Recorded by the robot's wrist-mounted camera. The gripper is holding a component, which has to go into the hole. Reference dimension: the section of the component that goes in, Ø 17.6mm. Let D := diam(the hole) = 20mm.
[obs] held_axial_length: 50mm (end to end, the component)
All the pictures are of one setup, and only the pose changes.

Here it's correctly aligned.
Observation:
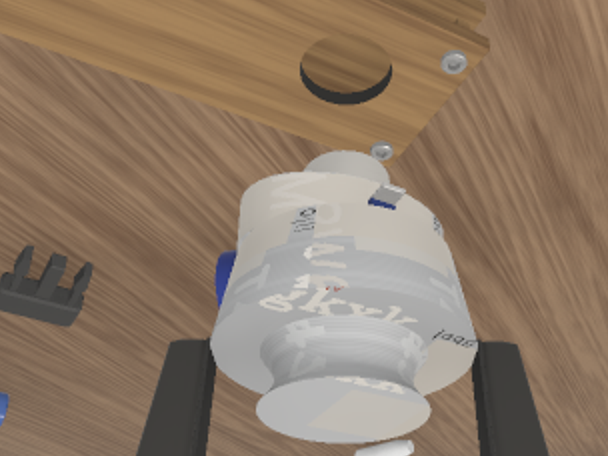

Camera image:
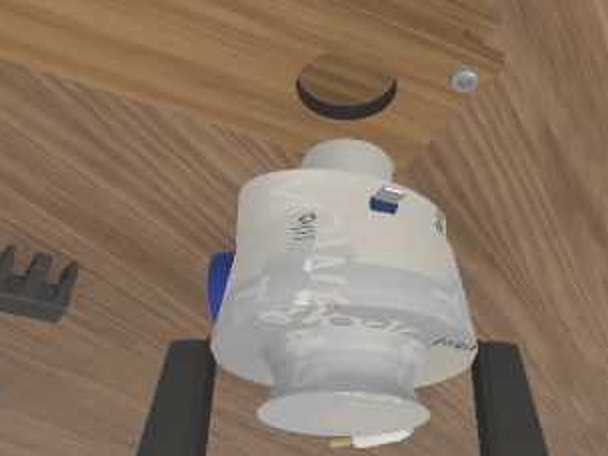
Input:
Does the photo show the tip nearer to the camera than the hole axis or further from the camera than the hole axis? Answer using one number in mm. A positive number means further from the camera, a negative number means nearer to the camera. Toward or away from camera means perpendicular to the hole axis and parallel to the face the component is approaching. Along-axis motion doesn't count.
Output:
3

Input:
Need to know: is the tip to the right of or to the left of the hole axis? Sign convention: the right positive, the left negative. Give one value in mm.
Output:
0
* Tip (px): (346, 164)
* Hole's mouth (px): (346, 87)
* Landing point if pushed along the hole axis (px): (347, 97)
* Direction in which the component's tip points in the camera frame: [0.01, -0.94, 0.35]

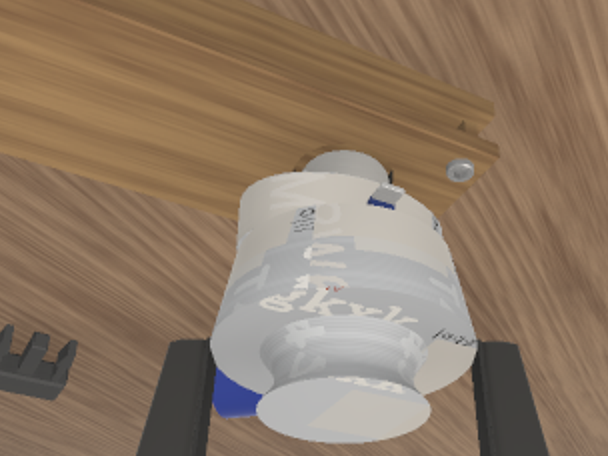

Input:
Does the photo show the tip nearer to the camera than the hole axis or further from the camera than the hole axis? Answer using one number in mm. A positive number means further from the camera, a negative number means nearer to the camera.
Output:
0

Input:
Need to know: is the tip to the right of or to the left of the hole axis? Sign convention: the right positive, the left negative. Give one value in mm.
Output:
0
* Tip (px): (344, 178)
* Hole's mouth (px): (342, 178)
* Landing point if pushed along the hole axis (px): (344, 177)
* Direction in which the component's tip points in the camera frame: [0.00, -0.89, 0.46]

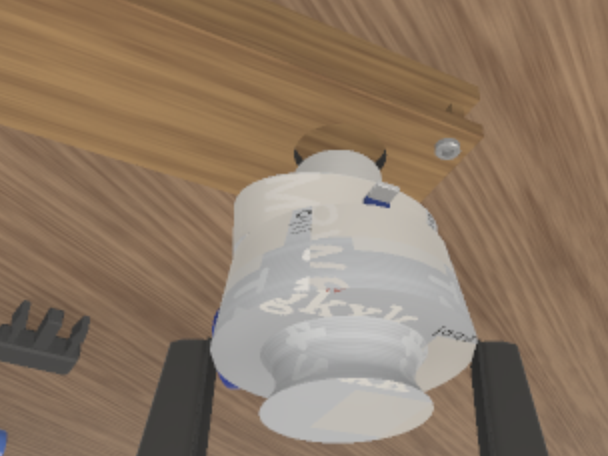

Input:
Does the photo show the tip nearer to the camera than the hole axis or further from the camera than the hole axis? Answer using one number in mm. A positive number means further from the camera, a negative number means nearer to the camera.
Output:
-9

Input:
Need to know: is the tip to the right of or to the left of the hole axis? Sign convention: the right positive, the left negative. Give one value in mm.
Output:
-1
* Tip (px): (337, 177)
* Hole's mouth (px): (340, 156)
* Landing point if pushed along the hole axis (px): (337, 126)
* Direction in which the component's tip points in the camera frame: [-0.04, -0.89, 0.45]

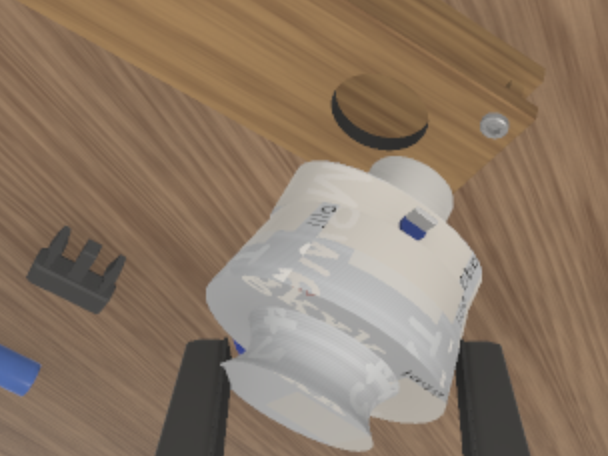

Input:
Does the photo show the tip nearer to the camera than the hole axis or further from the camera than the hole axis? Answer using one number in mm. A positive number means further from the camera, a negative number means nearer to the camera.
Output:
2

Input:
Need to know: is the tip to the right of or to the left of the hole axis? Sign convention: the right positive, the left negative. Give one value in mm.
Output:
10
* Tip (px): (412, 186)
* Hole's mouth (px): (379, 114)
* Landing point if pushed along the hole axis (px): (427, 134)
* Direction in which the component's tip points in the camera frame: [0.43, -0.83, 0.36]

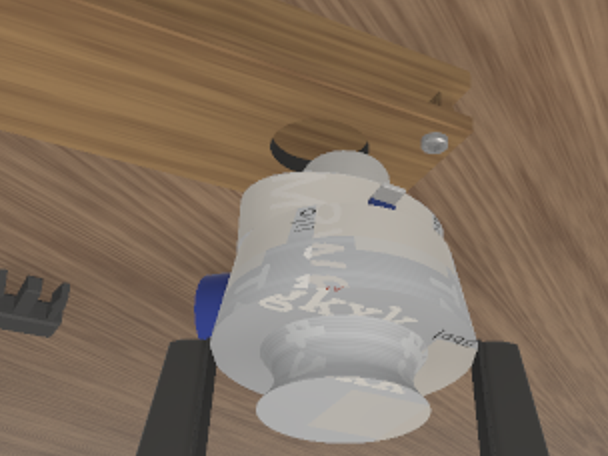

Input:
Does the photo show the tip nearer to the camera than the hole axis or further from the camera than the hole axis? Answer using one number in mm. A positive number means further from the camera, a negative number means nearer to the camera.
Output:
0

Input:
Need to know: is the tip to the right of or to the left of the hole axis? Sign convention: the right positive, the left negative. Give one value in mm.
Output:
5
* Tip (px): (345, 178)
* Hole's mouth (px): (319, 149)
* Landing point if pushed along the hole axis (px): (345, 148)
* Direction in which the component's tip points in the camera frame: [0.00, -0.89, 0.46]

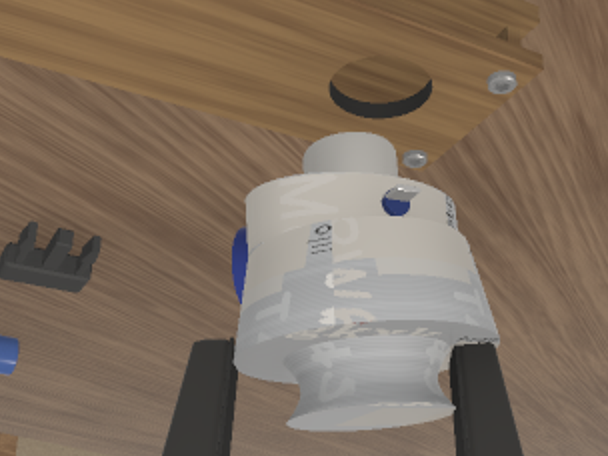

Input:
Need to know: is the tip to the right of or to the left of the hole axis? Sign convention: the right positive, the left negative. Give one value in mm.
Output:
-6
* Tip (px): (349, 154)
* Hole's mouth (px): (380, 89)
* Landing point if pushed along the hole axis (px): (349, 89)
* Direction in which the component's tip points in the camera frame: [-0.08, -0.97, 0.25]

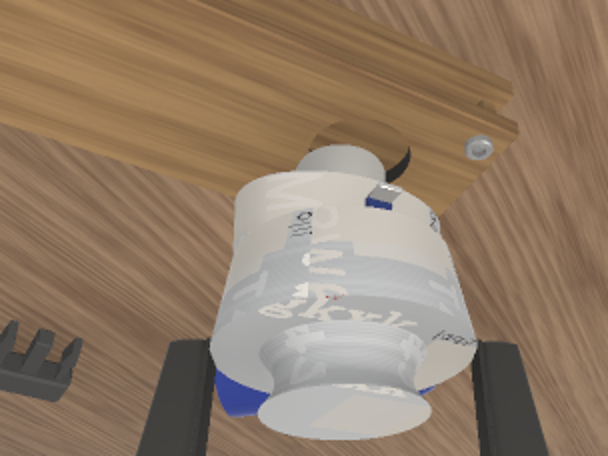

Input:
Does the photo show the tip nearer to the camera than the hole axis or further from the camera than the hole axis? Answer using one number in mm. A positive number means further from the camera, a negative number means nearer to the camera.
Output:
2

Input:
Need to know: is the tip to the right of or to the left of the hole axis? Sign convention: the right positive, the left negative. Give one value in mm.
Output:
-4
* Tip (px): (339, 171)
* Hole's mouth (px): (359, 156)
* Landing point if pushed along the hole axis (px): (340, 161)
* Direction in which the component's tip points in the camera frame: [-0.02, -0.91, 0.41]
